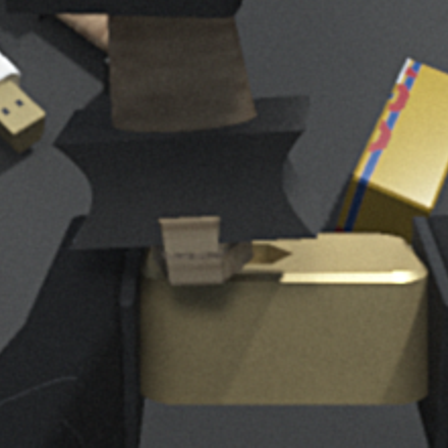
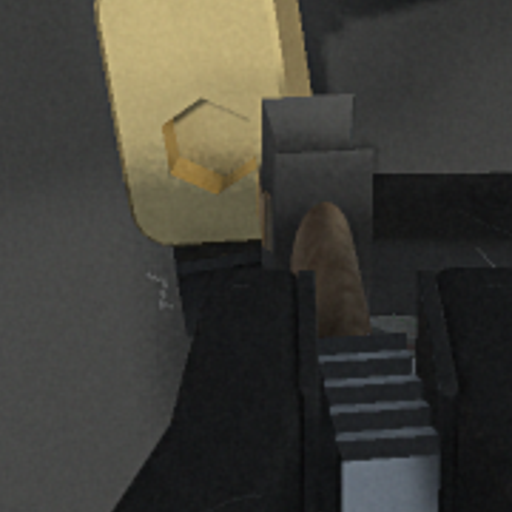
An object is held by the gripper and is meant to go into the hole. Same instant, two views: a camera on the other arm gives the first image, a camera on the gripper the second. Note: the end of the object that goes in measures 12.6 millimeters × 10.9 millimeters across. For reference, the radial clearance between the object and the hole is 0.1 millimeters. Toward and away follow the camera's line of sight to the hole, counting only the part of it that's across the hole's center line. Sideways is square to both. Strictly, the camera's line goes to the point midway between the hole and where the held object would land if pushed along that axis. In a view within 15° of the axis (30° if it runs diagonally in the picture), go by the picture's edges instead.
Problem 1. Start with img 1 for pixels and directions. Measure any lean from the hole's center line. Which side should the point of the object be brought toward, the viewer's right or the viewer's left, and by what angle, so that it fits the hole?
The viewer's left, 7°
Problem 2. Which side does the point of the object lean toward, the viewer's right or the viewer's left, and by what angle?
The viewer's right, 7°
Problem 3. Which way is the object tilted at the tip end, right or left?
Right
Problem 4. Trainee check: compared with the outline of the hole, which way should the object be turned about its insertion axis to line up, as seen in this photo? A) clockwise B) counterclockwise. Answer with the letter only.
B
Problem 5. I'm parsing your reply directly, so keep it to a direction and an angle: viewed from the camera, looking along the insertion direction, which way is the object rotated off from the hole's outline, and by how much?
clockwise 8°
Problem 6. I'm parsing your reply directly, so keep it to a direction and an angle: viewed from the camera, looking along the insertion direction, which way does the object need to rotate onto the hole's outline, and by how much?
counterclockwise 8°
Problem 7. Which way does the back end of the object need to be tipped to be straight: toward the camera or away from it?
The back end needs to be tipped away from the camera.
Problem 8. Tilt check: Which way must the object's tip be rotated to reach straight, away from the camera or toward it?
The tip must be rotated 15° toward the camera.
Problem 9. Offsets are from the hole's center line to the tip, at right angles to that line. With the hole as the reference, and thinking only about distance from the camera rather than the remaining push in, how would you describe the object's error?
Closer to the camera than the target
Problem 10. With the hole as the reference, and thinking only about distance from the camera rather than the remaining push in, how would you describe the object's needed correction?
Further from the camera
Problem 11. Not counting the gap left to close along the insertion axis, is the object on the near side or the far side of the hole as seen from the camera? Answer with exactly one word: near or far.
near
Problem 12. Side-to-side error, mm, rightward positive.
-5.4 mm
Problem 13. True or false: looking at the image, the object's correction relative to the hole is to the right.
True
